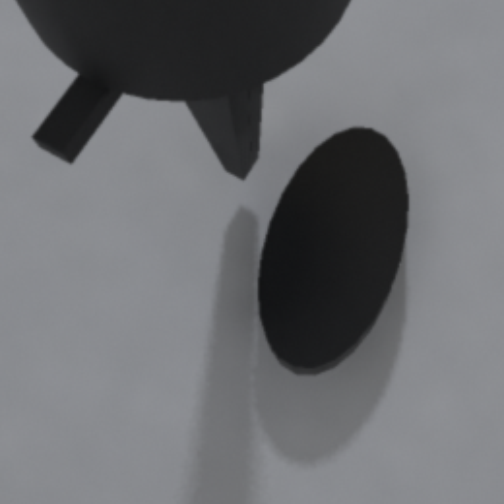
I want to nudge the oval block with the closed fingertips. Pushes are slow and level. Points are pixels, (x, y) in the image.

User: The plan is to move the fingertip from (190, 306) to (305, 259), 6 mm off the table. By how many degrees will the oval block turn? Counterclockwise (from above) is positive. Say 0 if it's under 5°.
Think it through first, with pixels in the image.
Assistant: In the image, it goes mostly right.
The center of mass is at (334, 248).
The push's line passes through the center of mass.
Pushing right, through the center of mass, slides it with almost no turn.
Answer: 0
